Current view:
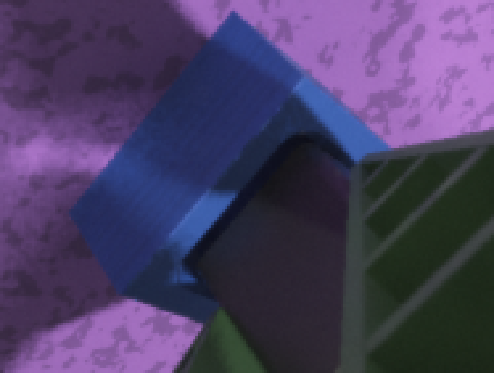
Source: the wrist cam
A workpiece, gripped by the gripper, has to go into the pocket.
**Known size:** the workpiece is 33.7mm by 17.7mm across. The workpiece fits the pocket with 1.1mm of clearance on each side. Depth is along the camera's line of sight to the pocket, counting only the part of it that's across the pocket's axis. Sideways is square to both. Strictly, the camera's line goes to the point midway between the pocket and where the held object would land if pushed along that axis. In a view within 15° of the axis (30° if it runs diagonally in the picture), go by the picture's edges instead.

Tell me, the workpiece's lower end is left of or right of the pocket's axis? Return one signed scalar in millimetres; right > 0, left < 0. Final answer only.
1.0
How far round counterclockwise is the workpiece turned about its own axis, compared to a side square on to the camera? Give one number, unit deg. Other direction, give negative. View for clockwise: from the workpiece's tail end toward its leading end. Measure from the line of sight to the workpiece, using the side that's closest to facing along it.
14
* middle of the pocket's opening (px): (268, 222)
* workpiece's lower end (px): (272, 219)
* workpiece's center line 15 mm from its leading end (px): (313, 267)
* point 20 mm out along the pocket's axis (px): (323, 287)
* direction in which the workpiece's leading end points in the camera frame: [-0.53, -0.61, 0.58]
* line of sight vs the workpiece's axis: 51 deg
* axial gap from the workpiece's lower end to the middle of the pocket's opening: 0.2 mm
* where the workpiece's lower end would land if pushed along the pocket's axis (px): (272, 218)
